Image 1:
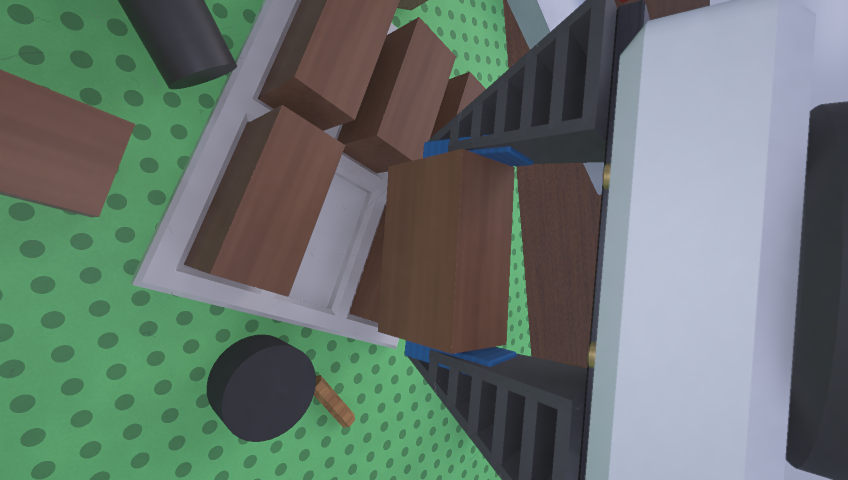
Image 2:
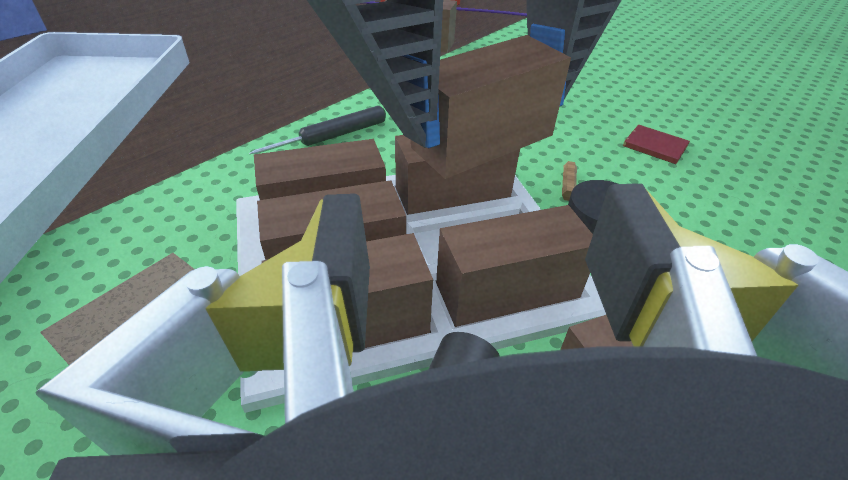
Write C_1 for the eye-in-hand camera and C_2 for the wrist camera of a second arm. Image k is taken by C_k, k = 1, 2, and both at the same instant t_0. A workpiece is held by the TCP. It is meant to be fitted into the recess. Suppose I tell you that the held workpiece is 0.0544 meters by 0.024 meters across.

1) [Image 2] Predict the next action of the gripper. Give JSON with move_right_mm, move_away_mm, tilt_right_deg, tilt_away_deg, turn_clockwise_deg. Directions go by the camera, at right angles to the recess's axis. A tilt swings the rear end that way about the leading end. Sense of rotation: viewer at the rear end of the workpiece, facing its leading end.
{"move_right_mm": 3.0, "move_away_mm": -6.1, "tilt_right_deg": 1, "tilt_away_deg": 3, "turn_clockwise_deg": 16}
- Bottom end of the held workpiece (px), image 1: (411, 250)
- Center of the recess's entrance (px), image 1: (331, 238)
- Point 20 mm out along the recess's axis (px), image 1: (358, 240)
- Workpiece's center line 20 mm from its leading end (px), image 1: (452, 251)
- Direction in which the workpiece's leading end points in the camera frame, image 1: [-0.67, 0.00, 0.74]
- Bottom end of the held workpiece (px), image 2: (483, 141)
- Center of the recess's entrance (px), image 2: (477, 231)
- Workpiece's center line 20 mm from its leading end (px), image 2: (488, 96)
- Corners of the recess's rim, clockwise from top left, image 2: (412, 224), (520, 205), (544, 238), (428, 261)
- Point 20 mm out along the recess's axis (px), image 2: (482, 197)
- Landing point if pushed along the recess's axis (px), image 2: (472, 222)
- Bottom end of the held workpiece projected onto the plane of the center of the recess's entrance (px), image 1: (344, 244)
